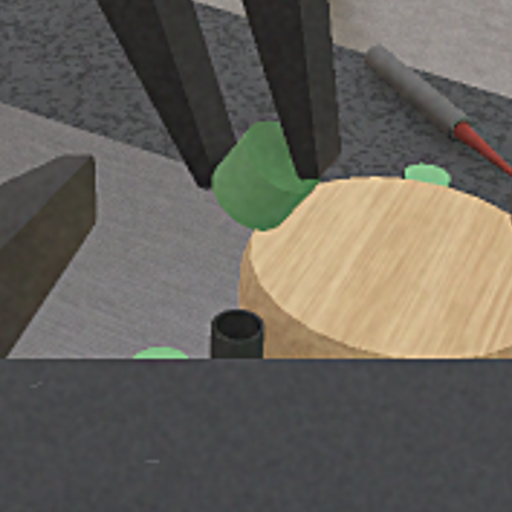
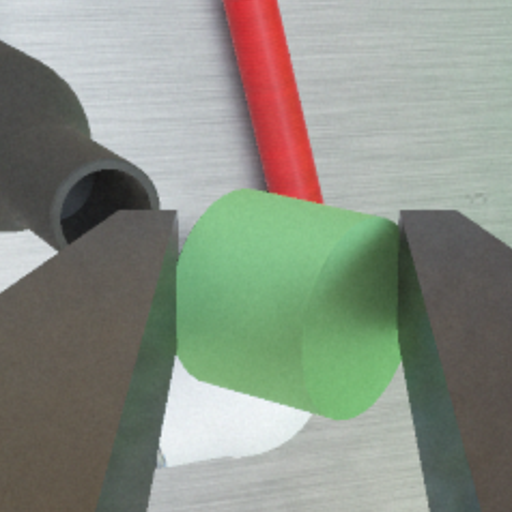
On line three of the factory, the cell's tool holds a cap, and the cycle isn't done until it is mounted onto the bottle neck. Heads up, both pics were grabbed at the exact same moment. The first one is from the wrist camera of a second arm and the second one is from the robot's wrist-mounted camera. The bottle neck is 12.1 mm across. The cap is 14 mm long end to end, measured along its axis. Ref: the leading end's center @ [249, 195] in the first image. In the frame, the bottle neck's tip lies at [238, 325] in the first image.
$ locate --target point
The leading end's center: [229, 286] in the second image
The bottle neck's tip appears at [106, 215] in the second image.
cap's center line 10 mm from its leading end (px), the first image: [273, 168]
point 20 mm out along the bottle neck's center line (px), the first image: [243, 251]
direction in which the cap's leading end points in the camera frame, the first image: [-0.52, 0.57, 0.64]
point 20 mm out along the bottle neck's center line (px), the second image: [175, 262]
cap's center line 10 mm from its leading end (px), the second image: [321, 309]
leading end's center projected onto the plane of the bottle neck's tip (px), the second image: [105, 203]
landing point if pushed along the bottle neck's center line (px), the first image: [240, 321]
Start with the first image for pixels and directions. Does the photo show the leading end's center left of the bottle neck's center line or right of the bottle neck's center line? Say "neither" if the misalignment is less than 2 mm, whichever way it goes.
neither
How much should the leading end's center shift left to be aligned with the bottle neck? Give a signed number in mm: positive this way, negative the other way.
0.5
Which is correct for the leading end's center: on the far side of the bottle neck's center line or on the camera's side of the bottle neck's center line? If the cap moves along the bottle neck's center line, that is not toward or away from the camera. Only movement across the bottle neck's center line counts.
far side
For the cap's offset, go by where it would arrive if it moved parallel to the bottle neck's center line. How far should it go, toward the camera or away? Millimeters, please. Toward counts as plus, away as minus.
+1.2 mm
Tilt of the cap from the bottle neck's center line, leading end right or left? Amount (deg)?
left, 27 deg
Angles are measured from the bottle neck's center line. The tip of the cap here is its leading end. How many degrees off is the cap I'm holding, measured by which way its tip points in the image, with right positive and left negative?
-27°
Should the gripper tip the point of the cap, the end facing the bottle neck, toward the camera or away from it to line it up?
Toward the camera
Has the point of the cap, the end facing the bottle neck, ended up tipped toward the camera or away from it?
Away from it
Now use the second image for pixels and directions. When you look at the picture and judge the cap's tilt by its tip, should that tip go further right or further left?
The tip should go further right.
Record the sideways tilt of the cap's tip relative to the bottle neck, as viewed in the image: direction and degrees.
Left, 31°
